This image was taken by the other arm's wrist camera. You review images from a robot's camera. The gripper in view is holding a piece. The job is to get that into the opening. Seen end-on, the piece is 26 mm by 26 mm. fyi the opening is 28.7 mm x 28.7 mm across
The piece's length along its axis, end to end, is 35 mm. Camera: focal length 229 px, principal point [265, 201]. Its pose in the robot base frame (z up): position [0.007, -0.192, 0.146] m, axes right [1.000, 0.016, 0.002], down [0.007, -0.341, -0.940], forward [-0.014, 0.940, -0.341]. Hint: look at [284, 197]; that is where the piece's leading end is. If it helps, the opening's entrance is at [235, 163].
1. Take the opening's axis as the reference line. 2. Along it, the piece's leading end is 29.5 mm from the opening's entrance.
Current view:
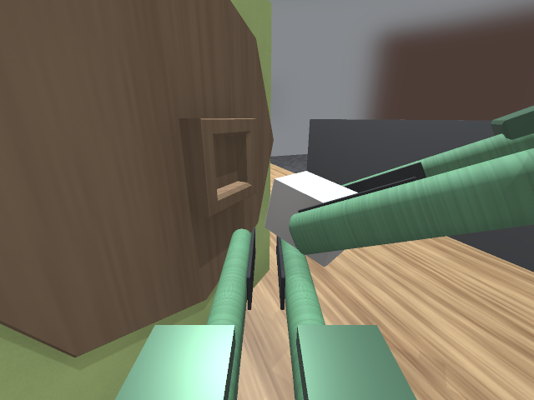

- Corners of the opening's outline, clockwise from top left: [215, 138], [249, 134], [250, 183], [220, 196]
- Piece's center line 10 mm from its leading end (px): [300, 206]
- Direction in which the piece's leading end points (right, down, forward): [-0.72, -0.42, 0.55]
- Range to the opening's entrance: 12.7 cm
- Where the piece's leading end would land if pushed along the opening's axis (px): [237, 189]
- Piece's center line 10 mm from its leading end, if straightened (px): [303, 200]
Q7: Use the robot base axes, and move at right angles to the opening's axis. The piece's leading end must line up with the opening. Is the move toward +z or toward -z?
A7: +z
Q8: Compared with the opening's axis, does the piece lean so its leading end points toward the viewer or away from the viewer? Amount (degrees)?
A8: Away, 9.7°
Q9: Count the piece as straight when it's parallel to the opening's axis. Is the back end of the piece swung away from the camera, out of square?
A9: No
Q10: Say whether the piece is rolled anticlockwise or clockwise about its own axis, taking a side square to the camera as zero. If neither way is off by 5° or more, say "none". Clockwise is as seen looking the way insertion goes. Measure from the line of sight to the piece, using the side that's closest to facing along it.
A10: Anticlockwise
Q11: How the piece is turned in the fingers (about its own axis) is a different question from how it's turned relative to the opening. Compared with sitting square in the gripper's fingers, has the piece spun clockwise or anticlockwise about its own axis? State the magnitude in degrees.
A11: Anticlockwise, 0.1°
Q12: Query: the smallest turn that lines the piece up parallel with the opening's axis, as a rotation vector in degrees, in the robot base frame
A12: [-6, -11, 14]
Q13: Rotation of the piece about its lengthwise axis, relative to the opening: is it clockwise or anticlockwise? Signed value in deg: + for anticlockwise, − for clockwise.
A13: 0.0
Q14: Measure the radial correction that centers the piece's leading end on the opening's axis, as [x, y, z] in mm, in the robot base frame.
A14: [-0.4, -0.8, 14.9]
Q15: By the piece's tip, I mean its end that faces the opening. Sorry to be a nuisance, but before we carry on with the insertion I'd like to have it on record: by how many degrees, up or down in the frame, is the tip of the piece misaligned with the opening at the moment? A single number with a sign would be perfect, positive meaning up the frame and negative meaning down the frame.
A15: +15.4°
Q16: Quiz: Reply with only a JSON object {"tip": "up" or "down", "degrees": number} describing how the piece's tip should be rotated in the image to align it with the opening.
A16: {"tip": "down", "degrees": 15.4}
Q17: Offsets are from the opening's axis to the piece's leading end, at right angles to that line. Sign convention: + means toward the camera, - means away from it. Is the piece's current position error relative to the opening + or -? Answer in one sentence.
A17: The error is -.
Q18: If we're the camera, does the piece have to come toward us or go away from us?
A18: toward us
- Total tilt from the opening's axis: 18.1°
